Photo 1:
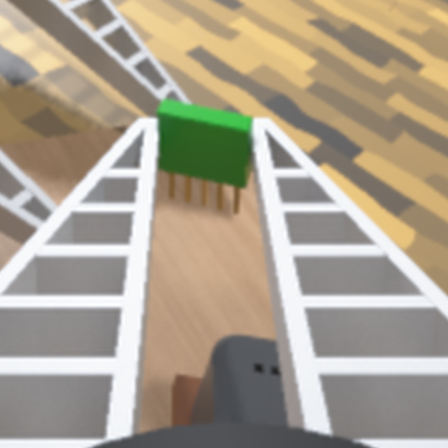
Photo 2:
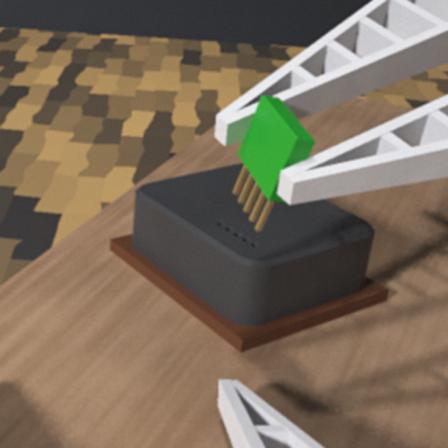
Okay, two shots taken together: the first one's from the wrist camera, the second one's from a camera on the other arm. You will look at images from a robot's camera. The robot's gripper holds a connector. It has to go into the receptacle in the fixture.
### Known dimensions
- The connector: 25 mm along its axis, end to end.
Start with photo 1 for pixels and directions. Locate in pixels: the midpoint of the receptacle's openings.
(292, 373)

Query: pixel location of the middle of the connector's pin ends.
(203, 204)

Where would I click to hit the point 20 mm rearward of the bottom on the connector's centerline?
(204, 132)

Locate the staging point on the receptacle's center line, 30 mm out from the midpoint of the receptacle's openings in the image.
(338, 262)

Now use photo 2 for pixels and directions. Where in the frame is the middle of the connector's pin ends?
(246, 211)

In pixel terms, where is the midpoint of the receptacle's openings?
(237, 234)

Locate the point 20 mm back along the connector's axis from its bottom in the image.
(279, 136)

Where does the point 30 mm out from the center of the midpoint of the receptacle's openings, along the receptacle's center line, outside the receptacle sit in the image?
(250, 129)

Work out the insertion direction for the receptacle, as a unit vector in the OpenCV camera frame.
[-0.03, 0.90, 0.43]

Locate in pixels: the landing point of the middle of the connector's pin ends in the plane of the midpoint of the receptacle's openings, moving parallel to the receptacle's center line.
(235, 290)

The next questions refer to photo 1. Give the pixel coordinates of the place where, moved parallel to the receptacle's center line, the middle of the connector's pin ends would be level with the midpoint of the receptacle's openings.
(180, 278)

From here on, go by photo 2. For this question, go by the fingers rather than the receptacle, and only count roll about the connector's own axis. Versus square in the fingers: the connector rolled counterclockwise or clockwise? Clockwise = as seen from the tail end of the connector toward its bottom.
Clockwise

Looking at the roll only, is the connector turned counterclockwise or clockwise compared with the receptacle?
Clockwise

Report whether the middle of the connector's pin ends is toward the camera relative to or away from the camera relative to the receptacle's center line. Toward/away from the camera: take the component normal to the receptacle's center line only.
Toward

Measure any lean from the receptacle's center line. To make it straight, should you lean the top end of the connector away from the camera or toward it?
away

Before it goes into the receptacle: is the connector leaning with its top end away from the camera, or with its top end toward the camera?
toward

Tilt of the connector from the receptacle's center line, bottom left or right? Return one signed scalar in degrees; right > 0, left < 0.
-14

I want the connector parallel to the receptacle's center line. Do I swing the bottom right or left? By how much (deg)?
Right, 14°

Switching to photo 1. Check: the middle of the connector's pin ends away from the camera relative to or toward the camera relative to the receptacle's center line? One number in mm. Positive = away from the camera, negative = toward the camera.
+11.5

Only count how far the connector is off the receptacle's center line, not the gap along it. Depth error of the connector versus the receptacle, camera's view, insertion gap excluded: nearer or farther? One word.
farther

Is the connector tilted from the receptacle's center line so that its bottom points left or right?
Right

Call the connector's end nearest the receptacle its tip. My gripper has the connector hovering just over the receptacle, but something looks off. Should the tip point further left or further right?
Further left.
